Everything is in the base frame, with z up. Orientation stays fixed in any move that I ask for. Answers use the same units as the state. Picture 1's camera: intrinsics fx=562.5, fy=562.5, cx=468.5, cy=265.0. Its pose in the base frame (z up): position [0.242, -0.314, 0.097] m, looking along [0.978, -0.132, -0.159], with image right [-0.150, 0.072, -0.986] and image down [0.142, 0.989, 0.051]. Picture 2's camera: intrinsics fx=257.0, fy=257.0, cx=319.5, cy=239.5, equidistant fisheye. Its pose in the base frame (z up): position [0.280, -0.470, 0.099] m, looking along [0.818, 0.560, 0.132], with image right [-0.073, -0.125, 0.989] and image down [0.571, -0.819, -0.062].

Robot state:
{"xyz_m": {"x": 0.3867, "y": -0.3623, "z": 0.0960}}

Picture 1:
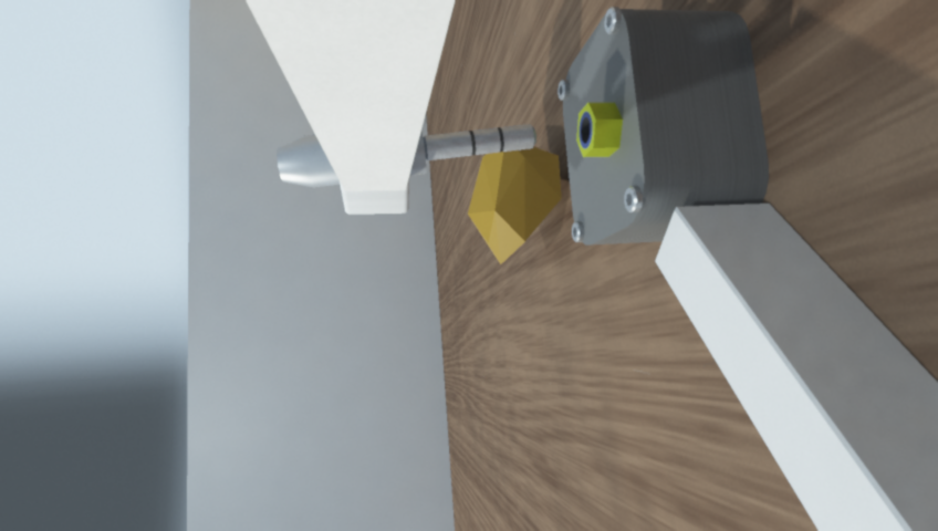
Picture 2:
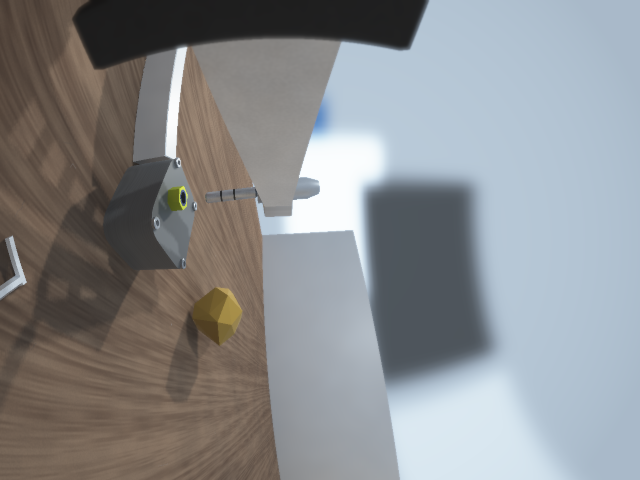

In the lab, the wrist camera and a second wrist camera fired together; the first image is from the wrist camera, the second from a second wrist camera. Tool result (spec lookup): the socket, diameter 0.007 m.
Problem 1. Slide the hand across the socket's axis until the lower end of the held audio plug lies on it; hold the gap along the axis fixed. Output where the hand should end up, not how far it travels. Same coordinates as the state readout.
{"x": 0.3843, "y": -0.3627, "z": 0.0960}

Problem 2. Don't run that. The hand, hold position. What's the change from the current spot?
{"x": 0.0000, "y": 0.0000, "z": 0.0000}
